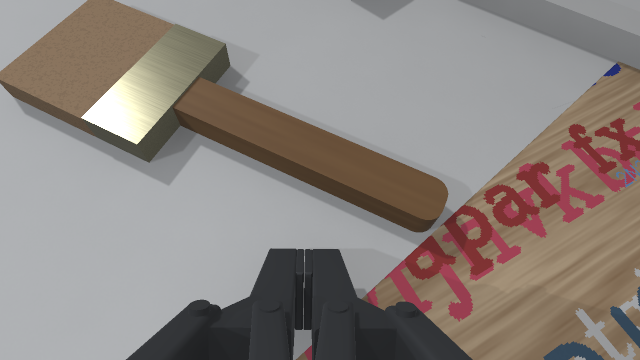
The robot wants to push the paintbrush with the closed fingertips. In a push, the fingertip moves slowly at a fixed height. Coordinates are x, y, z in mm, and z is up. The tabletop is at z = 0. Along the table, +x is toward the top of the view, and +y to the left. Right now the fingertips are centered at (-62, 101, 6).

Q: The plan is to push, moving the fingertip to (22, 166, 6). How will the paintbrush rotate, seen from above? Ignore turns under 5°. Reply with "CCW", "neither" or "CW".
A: neither

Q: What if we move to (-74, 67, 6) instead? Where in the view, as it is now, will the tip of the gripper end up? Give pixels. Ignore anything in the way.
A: (411, 312)

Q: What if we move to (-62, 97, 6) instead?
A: (316, 274)
